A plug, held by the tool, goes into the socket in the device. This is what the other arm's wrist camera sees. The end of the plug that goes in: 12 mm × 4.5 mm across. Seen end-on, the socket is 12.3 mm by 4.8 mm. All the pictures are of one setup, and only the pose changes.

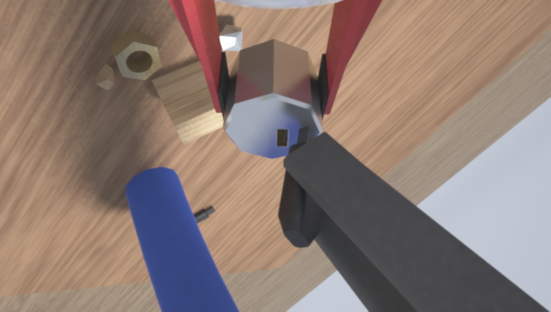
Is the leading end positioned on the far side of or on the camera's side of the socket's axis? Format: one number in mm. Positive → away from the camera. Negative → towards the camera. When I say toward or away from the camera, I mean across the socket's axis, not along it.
-3.1
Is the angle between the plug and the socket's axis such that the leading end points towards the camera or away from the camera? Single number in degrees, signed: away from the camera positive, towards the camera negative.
+7
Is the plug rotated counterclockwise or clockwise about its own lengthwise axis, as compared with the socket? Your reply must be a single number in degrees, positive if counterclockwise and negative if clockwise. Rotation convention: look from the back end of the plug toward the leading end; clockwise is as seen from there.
+30

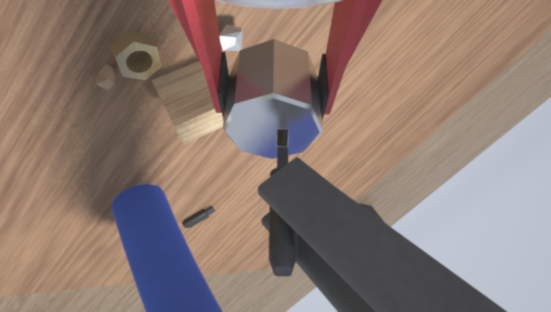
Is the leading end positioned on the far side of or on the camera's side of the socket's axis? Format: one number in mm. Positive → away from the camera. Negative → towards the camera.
0.0
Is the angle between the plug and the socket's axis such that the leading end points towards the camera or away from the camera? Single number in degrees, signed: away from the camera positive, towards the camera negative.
0
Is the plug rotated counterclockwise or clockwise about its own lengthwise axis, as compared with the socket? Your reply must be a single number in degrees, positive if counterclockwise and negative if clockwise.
0

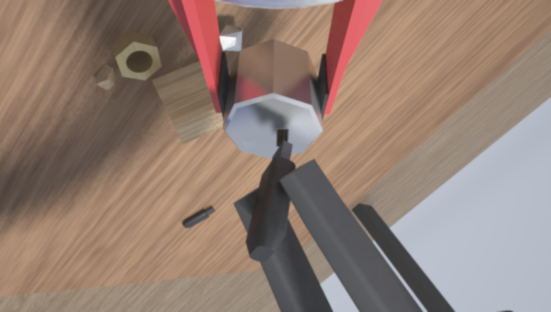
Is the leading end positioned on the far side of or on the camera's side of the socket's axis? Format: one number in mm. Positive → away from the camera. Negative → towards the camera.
0.0
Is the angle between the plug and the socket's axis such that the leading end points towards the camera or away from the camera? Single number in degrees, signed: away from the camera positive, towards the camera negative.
+8
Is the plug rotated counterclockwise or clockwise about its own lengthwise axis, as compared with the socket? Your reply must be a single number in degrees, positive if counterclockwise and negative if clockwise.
-22

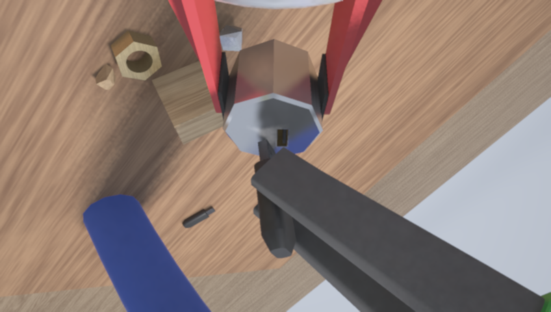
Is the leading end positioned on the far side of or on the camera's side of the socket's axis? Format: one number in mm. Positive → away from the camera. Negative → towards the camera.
+5.8
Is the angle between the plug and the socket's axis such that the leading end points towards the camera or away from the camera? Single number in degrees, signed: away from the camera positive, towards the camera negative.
0
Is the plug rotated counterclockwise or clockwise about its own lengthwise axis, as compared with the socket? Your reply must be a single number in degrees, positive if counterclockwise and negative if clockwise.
+21

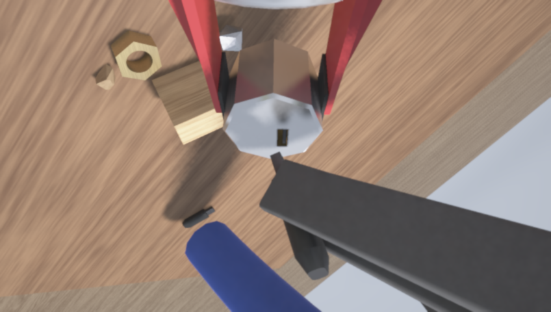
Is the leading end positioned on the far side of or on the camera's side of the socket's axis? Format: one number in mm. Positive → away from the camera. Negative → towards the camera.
-0.8
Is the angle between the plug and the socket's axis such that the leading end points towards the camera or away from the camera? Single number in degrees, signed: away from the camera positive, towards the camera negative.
+2
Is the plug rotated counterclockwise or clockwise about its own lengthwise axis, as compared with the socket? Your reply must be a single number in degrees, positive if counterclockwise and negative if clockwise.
+19

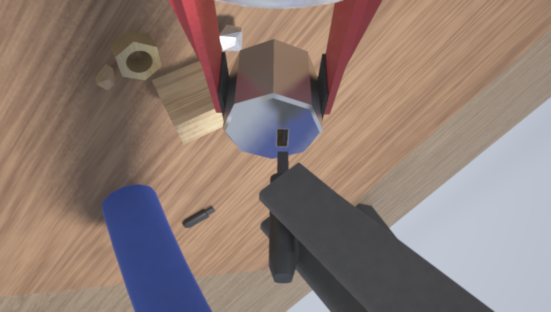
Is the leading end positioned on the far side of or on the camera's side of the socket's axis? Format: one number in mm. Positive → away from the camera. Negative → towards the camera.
0.0
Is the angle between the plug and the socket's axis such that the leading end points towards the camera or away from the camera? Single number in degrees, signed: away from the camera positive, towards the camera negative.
0
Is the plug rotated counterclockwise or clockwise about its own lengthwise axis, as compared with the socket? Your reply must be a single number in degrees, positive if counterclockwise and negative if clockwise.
0

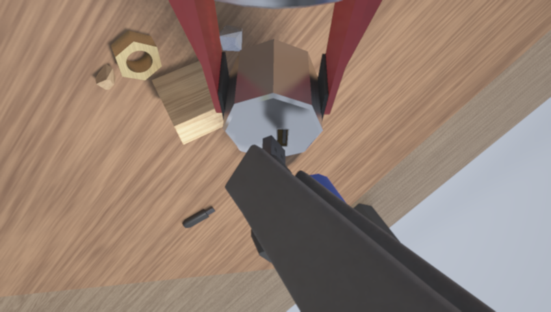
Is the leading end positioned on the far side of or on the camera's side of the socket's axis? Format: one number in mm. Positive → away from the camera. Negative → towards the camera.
-3.6
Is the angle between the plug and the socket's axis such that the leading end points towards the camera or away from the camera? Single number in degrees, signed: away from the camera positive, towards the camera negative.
+2
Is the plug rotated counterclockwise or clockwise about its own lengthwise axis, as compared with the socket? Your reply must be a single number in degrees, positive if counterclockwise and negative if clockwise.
+31

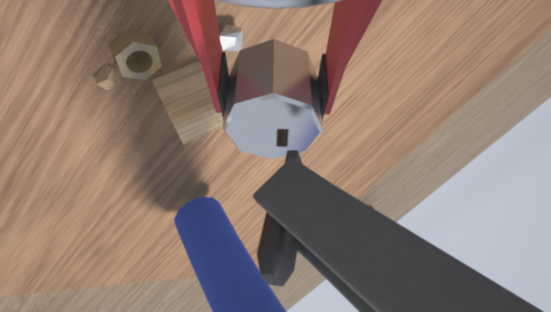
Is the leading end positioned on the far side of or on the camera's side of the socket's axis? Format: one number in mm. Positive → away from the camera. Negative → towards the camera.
-4.2
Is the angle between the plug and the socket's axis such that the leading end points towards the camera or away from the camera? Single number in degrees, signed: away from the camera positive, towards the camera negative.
+1
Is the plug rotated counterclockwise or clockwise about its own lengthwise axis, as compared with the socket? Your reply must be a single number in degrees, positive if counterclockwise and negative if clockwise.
+17
